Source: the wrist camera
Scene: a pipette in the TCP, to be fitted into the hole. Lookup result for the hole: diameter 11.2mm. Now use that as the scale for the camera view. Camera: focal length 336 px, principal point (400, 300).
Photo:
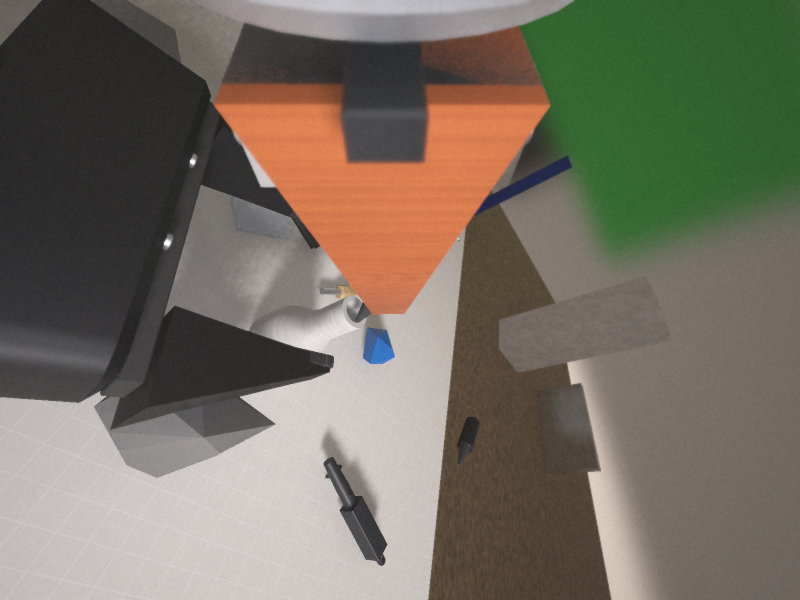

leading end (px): (357, 320)
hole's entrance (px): (355, 311)
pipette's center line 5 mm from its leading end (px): (362, 314)
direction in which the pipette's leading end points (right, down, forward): [-0.54, 0.59, 0.60]

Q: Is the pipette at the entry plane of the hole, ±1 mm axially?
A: yes
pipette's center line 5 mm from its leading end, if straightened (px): (365, 317)
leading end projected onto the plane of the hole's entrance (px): (356, 320)

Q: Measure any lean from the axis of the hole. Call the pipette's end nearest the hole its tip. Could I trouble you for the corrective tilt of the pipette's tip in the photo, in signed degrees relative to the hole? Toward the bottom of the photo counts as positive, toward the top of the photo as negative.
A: -20°

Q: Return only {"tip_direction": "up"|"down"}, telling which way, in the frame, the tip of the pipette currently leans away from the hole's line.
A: {"tip_direction": "down"}

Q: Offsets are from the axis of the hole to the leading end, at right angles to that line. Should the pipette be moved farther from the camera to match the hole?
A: Yes

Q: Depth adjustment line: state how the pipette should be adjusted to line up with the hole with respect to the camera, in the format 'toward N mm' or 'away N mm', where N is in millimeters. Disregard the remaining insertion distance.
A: away 1 mm

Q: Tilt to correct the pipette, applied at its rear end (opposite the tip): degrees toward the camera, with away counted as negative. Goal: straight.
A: -7°
